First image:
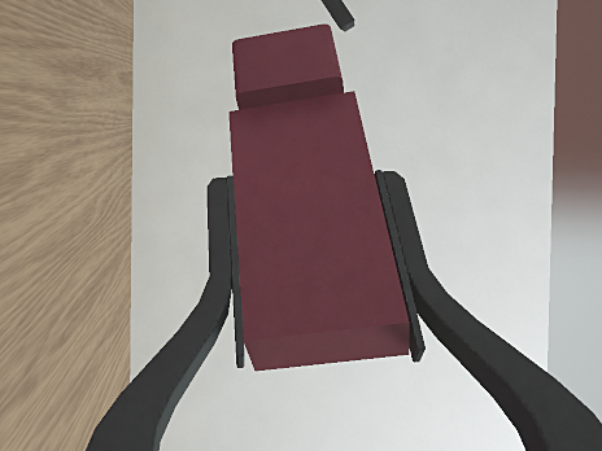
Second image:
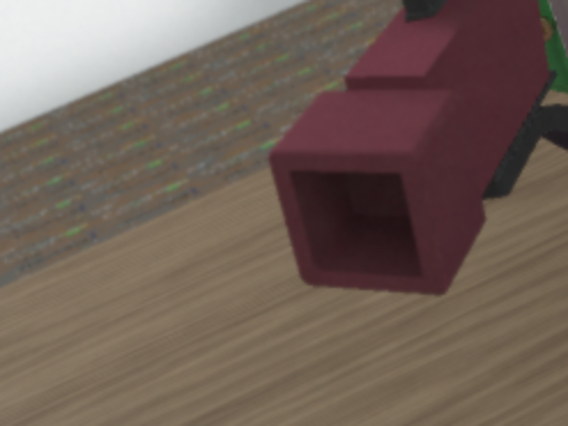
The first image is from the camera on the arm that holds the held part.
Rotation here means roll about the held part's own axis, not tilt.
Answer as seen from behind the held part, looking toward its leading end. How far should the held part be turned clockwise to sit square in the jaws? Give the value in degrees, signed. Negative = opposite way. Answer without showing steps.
10
